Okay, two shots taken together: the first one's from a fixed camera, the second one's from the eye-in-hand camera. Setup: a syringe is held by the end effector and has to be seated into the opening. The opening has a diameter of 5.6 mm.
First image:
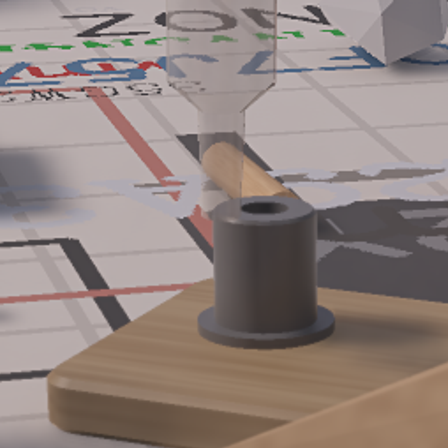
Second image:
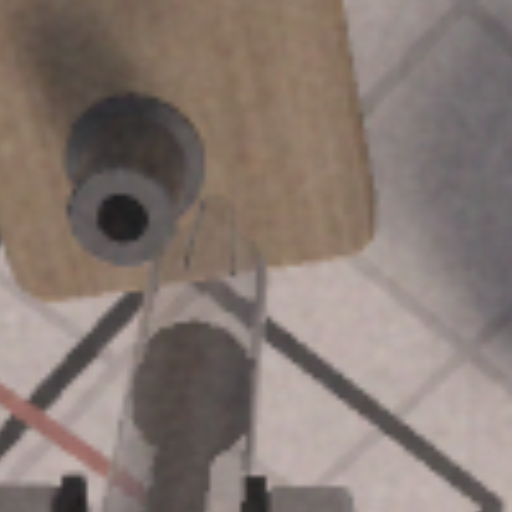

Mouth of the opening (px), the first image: (264, 208)
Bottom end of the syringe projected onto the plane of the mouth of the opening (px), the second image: (218, 206)
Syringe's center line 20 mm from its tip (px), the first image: (221, 34)
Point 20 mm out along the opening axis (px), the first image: (261, 31)
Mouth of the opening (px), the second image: (122, 218)
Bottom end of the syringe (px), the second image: (217, 213)

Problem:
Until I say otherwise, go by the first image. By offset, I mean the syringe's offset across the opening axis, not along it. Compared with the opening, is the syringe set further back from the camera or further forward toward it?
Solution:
Further forward

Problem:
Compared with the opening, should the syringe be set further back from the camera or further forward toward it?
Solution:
Further back

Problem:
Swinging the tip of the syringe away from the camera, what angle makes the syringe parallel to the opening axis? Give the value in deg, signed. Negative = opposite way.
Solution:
-2
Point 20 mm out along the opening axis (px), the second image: (100, 312)

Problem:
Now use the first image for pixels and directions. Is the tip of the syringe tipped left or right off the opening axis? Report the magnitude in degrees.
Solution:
Left, 1 deg
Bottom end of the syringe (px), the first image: (221, 215)
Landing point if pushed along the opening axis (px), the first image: (221, 230)
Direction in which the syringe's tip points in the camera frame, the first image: [-0.04, 0.92, 0.38]
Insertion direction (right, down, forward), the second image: [0.02, -0.63, 0.78]
